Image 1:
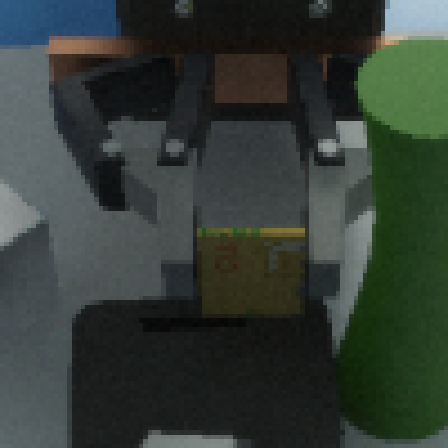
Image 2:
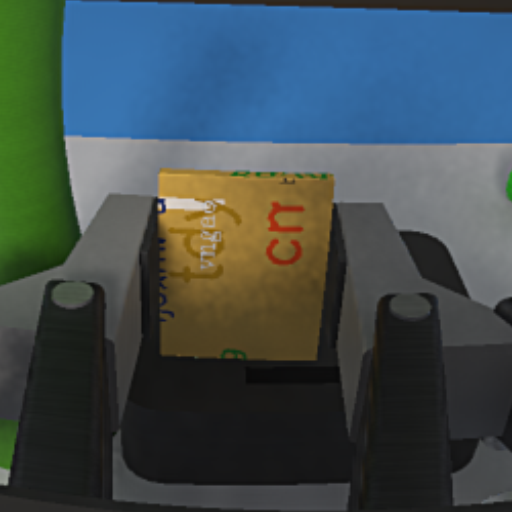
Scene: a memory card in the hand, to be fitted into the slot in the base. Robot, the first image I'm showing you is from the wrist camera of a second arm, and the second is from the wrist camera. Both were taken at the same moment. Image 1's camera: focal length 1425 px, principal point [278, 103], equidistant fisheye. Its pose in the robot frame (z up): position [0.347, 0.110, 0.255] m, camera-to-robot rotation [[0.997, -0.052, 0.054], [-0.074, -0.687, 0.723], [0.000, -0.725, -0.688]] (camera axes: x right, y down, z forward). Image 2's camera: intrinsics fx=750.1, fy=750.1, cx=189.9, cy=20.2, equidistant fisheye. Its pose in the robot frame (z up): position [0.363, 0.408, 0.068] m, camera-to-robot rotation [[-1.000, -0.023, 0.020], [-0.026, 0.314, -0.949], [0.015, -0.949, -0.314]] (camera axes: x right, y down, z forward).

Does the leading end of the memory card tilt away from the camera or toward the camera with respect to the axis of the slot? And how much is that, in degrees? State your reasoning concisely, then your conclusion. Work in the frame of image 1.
Leading end at [251, 311]
30 mm back along its center line: [251, 236]
If it were straight, that would be at [249, 229]
The difference has a component of 7.6 px toward the camera
At about 3.35 px/mm, that's 7.6 / 3.35 = 2.3 mm
Its back end leans asin(2.3 / 30) = 4° that way, so its leading end points away from the camera
Answer: away, 4°
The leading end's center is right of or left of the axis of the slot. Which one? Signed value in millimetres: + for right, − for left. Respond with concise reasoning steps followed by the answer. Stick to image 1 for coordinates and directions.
Leading end at [251, 311], slot at [193, 322]
Gap along the axis ≈ 3.9 mm
Pushed straight in, it lands at [251, 321]
Its miss has a component of 58.8 px right
Scale that way ≈ 4.13 px/mm
Offset = 58.8 / 4.13 = 14.2 mm
Answer: 14.2
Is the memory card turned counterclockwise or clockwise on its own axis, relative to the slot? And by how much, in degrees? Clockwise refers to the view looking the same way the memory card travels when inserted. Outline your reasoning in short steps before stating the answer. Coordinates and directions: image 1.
Across its leading end, its midline runs from [201, 311] to [301, 311]
Matched to the slot, that would run from [201, 314] to [301, 309]
So it's rolled about 3° clockwise
Answer: clockwise, 3°
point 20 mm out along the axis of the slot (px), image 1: [189, 270]
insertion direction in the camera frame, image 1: [0.00, 0.73, 0.69]
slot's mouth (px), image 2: [326, 374]
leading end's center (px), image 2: [238, 355]
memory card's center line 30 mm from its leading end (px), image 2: [246, 187]
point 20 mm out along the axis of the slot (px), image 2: [342, 278]
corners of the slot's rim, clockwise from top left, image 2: [245, 367], [402, 363], [407, 379], [245, 384]
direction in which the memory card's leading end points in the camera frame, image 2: [-0.01, 0.97, 0.24]
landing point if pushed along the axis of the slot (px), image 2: [237, 372]
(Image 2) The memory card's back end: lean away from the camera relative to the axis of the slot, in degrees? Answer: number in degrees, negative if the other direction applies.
4
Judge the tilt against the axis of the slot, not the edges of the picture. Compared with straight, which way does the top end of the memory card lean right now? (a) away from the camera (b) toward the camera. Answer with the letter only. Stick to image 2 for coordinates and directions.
a
